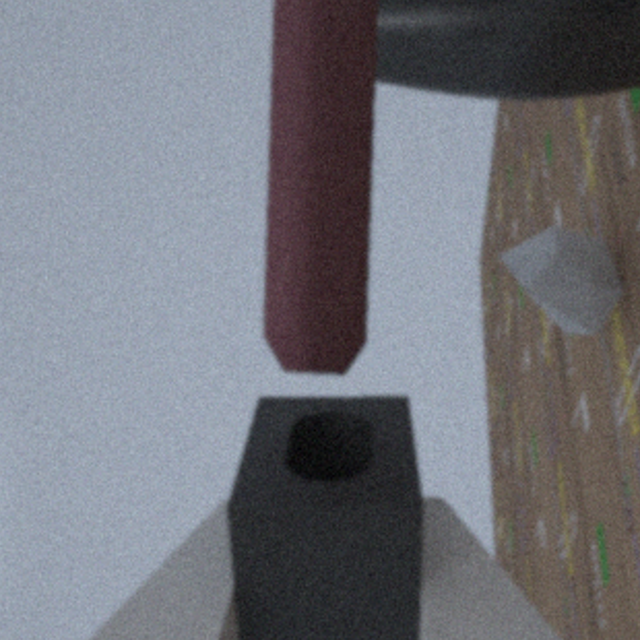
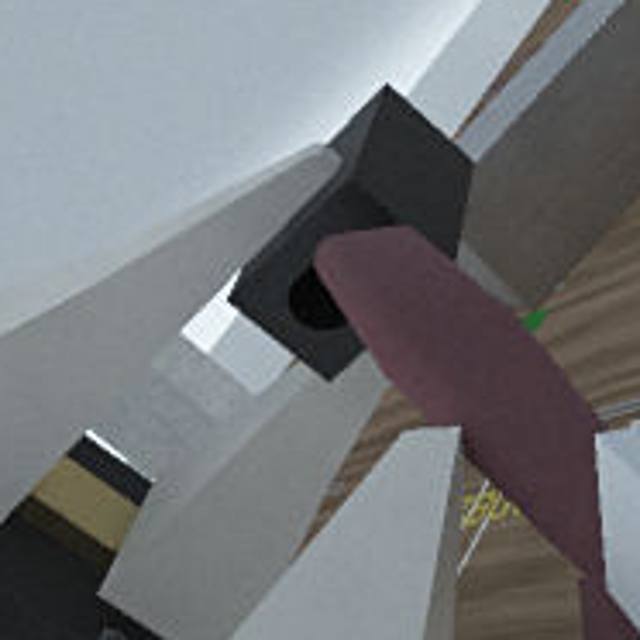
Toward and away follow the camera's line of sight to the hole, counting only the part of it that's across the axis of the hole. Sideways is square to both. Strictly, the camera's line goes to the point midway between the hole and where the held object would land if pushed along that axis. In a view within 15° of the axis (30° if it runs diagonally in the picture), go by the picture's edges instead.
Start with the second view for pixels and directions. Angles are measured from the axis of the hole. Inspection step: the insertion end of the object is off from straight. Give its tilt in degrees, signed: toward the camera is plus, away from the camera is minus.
-21°
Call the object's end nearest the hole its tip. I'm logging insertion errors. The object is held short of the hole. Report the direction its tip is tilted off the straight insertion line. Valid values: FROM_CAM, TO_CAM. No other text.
FROM_CAM
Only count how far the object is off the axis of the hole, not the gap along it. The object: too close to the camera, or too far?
Too close
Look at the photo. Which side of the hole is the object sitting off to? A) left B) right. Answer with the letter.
B
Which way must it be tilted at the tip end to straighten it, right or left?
right
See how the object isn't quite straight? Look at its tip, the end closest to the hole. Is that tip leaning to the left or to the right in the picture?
Left
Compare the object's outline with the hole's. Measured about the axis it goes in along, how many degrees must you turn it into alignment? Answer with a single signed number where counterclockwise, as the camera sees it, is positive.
+42 degrees
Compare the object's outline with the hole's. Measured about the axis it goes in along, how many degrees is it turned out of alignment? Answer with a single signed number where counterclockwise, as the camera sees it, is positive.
-42 degrees
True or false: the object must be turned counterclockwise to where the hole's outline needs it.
True
